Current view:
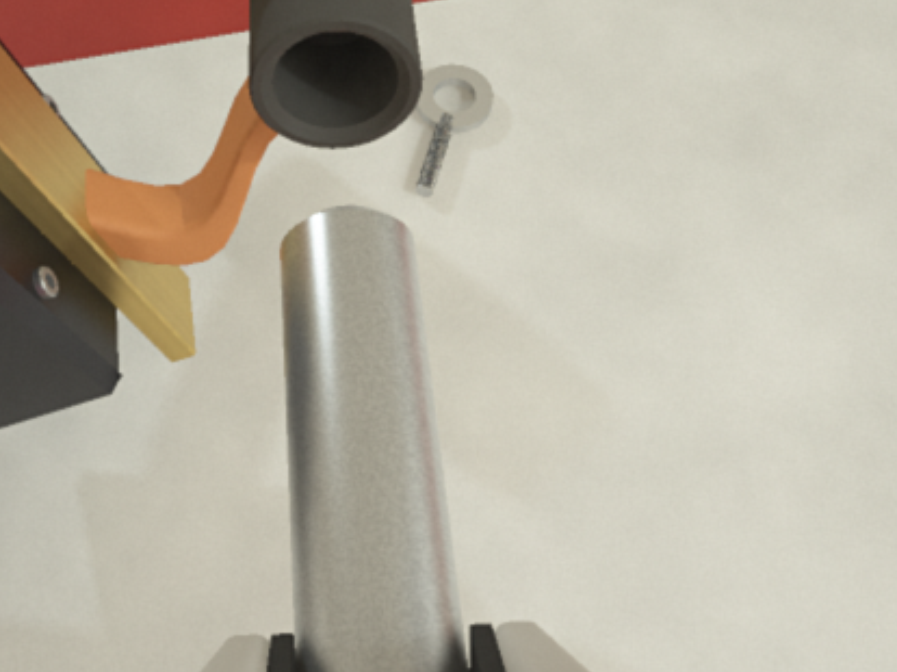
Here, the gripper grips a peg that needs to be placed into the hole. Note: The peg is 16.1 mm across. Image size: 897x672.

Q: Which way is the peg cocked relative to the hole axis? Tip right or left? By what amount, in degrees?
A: left, 0.7 deg
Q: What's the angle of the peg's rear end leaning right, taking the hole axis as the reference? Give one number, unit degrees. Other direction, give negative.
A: 0.7
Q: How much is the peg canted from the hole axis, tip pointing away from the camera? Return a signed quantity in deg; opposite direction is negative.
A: -2.3
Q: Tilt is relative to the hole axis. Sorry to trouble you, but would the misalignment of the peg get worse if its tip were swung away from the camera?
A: No
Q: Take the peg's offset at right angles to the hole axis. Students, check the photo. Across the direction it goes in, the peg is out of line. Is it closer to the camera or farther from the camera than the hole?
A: Farther
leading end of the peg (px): [346, 235]
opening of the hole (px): [336, 90]
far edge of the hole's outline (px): [339, 135]
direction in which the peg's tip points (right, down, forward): [-0.07, -0.88, 0.47]
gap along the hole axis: 20.6 mm
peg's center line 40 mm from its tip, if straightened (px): [368, 566]
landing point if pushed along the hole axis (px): [337, 111]
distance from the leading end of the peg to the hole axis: 3.6 mm
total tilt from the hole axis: 2.4 deg
